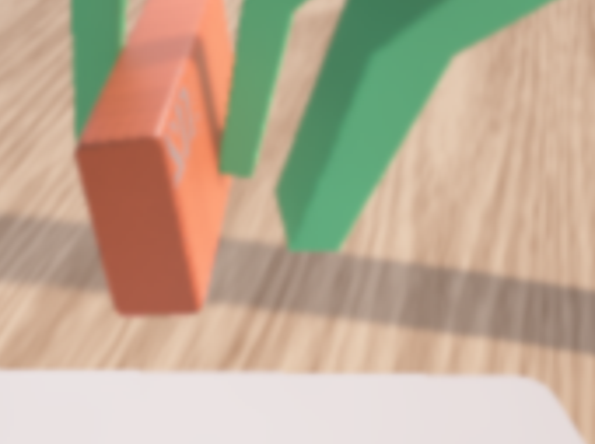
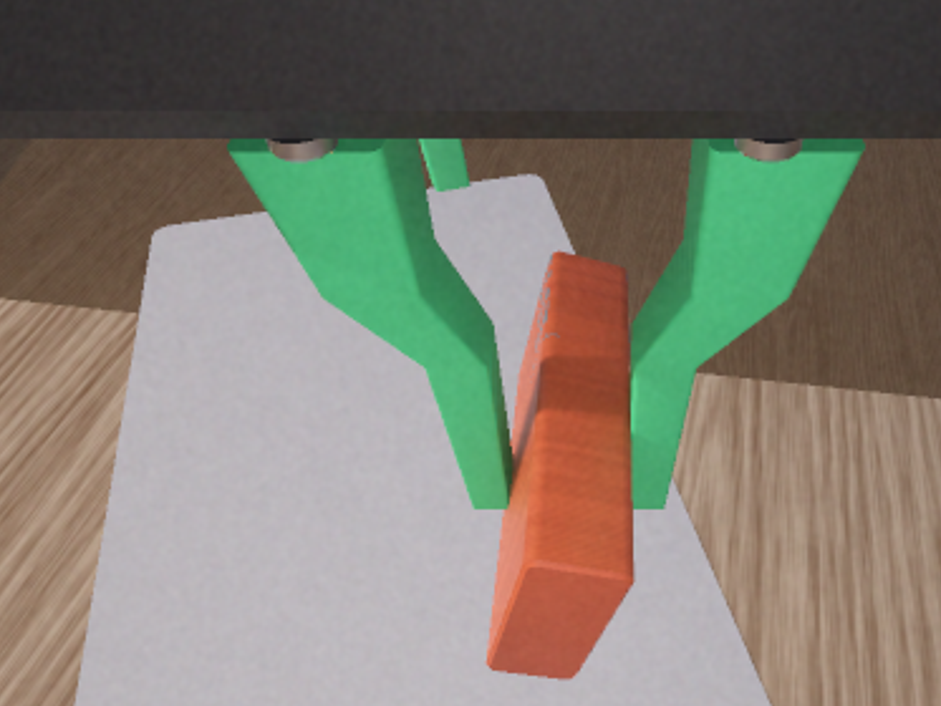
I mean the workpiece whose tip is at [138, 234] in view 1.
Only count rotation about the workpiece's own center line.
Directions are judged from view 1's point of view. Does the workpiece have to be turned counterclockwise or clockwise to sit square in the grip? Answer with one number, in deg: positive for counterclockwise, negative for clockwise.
-16
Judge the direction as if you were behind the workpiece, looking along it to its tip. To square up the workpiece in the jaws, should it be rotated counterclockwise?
Yes
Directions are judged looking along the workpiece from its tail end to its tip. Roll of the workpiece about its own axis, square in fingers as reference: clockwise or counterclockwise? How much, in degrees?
Clockwise, 16 degrees
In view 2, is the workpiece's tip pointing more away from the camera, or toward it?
Away
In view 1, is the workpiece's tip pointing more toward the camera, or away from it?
Toward
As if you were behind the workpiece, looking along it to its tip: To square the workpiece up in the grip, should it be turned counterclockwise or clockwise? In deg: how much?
Counterclockwise, 16 degrees
